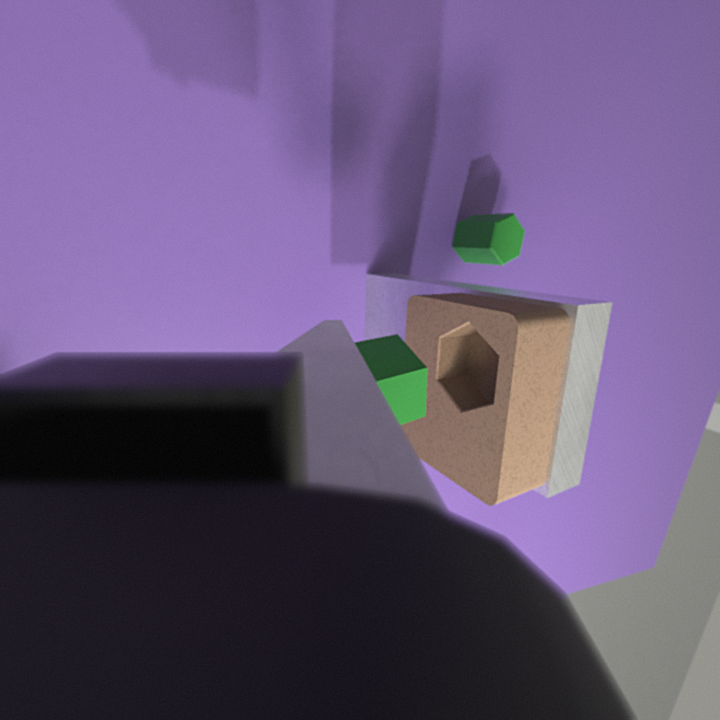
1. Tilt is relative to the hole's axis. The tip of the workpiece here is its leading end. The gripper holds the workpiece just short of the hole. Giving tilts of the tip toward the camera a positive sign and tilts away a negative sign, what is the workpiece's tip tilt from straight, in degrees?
-5°
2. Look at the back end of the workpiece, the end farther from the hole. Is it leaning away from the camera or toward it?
Toward it
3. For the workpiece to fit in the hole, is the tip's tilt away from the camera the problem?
Yes
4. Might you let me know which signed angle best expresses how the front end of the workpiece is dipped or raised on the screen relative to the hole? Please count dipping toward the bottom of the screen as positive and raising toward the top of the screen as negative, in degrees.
-4°
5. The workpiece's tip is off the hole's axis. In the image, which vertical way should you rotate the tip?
Down
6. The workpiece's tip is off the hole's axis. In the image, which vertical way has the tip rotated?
Up
